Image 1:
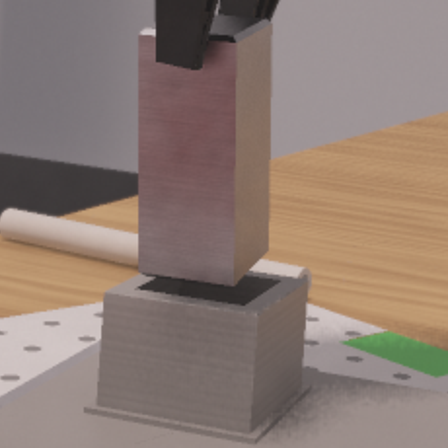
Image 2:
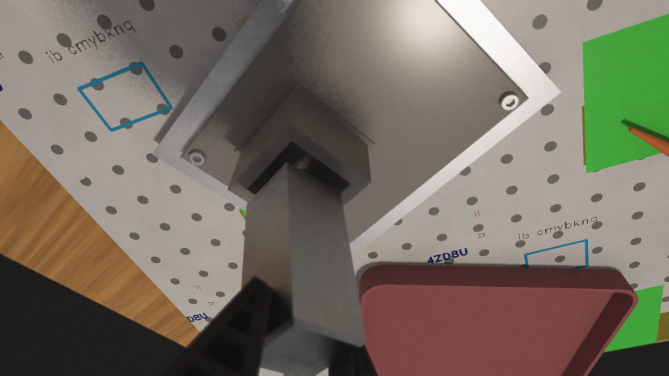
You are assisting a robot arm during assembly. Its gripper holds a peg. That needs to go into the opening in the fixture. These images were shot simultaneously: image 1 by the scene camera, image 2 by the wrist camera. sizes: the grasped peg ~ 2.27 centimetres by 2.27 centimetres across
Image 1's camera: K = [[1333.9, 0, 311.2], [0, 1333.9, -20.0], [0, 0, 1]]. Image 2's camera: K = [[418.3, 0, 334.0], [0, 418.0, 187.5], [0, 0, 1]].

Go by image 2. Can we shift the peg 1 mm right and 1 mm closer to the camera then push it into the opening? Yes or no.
No. Tilt the peg's tail end 7.7° left and 4.9° closer to the camera, pivoting on its tip. Then make that move, and slide it straight in.
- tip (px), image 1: (205, 265)
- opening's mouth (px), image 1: (210, 284)
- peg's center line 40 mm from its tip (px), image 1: (206, 95)
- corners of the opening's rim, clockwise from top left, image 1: (134, 288), (180, 265), (282, 280), (244, 305)
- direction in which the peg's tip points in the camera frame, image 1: [-0.02, 0.99, 0.17]
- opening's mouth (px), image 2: (298, 186)
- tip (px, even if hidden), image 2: (293, 195)
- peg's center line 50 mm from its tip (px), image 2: (300, 330)
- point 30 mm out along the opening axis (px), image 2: (290, 247)
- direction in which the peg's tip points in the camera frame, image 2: [-0.11, -0.67, 0.73]
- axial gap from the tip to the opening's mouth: 4 mm
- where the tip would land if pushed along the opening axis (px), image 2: (294, 189)
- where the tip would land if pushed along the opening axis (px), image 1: (204, 283)

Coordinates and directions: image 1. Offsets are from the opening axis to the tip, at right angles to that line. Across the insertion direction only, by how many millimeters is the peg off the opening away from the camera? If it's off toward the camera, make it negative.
+1 mm

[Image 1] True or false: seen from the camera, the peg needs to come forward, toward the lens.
True
